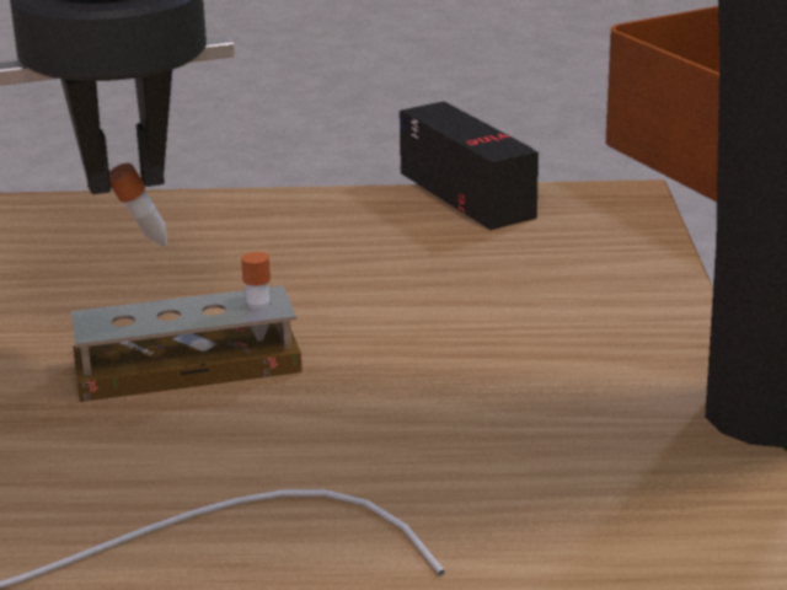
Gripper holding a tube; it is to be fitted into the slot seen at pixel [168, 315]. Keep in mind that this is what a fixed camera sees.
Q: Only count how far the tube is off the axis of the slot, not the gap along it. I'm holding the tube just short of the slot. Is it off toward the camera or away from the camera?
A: It's off toward the camera.

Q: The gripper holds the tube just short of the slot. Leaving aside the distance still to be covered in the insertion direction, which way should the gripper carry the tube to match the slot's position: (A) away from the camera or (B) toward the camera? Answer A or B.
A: A

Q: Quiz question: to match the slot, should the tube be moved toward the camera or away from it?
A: Away from it

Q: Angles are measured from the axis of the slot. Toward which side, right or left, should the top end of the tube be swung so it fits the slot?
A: right

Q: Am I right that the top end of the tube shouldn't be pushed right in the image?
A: No

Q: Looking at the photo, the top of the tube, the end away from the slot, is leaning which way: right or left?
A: left

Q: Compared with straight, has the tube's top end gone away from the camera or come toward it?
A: Toward

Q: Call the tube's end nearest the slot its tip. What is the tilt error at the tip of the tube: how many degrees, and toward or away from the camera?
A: 10° away from the camera

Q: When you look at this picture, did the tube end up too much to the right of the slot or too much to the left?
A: right

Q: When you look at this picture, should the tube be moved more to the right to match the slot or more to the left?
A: left

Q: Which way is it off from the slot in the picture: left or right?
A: Right
